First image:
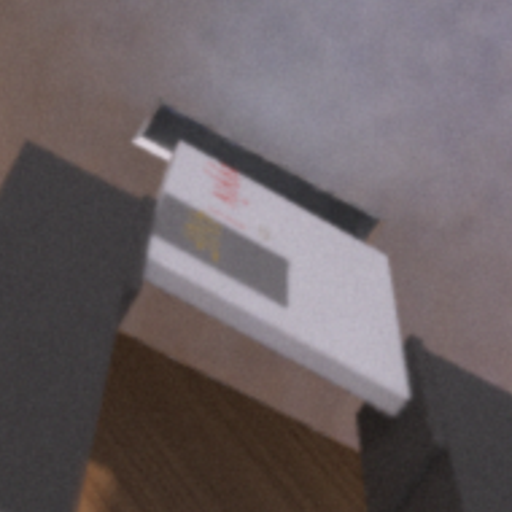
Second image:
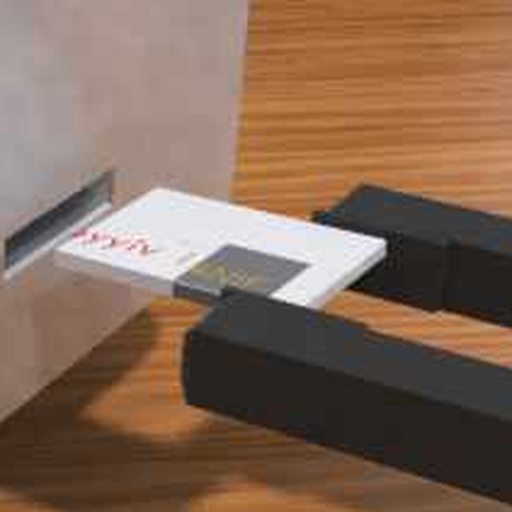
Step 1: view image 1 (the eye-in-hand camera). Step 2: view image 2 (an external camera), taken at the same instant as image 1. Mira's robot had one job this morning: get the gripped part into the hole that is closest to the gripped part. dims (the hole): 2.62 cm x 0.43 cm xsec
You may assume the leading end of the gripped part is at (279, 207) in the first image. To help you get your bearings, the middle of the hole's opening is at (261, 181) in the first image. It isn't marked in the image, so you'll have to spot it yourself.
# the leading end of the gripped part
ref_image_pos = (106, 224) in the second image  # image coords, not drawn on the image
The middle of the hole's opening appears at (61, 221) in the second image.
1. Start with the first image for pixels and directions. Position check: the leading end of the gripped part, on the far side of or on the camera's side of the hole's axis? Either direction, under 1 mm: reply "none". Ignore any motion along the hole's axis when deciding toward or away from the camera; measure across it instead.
none
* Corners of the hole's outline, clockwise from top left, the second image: (7, 242), (112, 172), (110, 203), (6, 274)
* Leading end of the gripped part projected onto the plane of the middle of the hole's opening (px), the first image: (278, 187)
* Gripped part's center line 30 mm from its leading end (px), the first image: (271, 326)
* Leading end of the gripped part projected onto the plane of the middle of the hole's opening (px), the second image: (68, 214)
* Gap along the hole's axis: 5.5 mm
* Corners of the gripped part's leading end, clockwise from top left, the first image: (180, 140), (386, 255), (376, 272), (170, 157)
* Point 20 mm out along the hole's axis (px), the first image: (261, 261)
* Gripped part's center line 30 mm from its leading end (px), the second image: (326, 279)
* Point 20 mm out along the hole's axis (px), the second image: (205, 260)
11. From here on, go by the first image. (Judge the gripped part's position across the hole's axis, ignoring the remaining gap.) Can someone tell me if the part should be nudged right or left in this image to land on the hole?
It should be nudged left.
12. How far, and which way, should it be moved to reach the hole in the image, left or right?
1.7 mm left
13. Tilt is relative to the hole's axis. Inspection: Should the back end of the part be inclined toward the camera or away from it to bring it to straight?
The back end should be inclined 4.1° away from the camera.
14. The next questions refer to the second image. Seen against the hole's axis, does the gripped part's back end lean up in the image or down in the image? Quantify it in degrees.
Up, 0.6°
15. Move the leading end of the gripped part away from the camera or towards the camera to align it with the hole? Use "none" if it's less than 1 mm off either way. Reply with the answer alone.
Towards
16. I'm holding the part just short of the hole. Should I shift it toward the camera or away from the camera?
I should shift it toward the camera.
